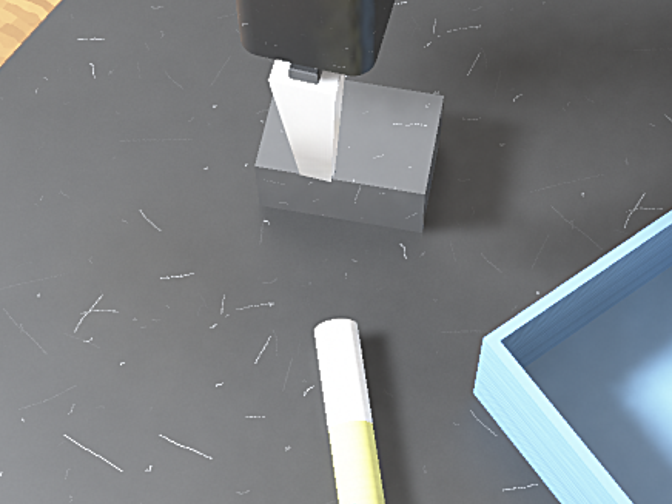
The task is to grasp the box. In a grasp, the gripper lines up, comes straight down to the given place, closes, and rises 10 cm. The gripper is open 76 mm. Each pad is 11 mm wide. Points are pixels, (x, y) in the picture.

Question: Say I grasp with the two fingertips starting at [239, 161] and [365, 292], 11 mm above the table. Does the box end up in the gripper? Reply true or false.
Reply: false
